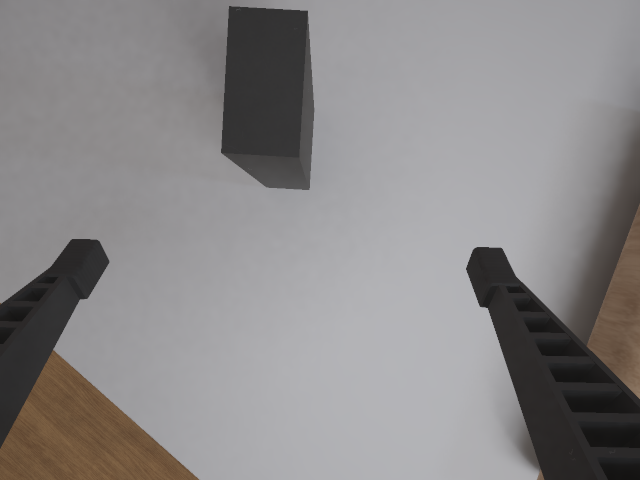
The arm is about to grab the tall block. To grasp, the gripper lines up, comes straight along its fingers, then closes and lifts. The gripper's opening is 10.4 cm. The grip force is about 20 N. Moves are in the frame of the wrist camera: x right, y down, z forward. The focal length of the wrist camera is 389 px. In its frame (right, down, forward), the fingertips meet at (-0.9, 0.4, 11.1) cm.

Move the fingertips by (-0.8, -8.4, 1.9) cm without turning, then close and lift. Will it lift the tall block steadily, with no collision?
Yes

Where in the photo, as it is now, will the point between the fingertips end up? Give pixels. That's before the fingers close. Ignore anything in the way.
(268, 3)

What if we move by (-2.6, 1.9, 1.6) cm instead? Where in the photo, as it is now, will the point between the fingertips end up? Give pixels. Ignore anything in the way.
(211, 310)

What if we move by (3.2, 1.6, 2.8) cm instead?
(381, 294)

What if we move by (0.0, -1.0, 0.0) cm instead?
(286, 218)

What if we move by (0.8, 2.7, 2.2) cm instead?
(316, 331)

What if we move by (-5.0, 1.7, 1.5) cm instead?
(136, 304)

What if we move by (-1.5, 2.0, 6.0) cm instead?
(263, 294)

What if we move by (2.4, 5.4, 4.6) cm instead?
(356, 382)

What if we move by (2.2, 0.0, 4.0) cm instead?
(352, 250)
